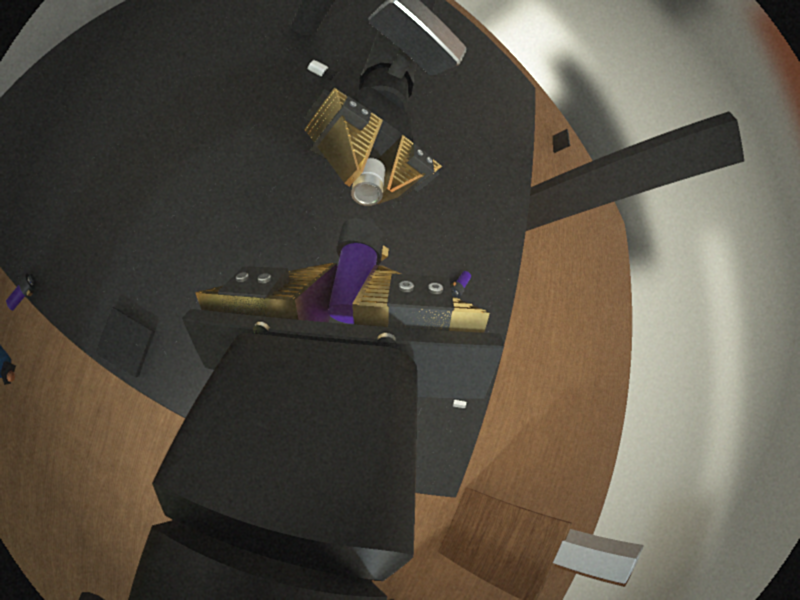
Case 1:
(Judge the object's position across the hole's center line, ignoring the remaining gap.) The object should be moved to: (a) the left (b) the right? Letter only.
a
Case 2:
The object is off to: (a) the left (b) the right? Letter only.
b
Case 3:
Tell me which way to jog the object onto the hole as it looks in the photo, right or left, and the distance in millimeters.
Left, 1 millimeter
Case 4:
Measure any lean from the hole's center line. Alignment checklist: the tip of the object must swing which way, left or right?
left
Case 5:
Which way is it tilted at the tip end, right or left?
right
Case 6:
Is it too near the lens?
No
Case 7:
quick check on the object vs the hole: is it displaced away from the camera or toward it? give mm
away from the camera, 3 mm
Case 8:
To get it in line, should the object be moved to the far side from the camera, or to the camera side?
To the camera side, 3 mm.
